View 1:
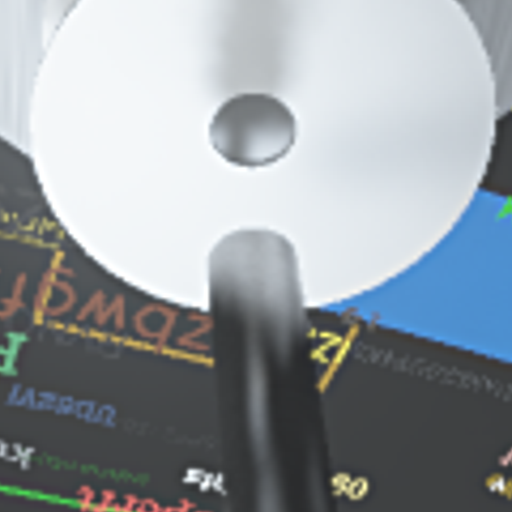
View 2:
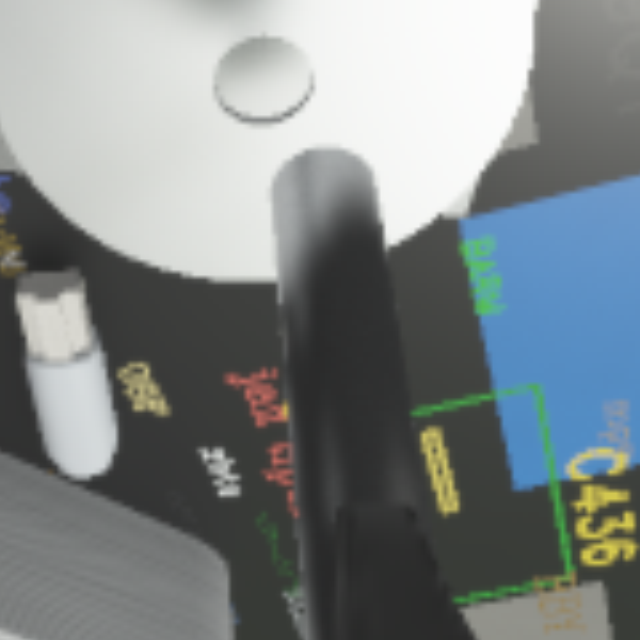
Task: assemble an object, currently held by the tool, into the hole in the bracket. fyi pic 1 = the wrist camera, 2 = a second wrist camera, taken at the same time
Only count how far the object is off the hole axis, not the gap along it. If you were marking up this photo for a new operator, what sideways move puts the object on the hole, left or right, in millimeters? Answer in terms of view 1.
Right, 2.7 mm

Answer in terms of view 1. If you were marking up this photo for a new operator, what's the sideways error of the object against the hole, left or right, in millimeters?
Left, 2.7 mm

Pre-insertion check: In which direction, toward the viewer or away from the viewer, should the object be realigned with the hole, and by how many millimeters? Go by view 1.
Toward the viewer, 5.7 mm
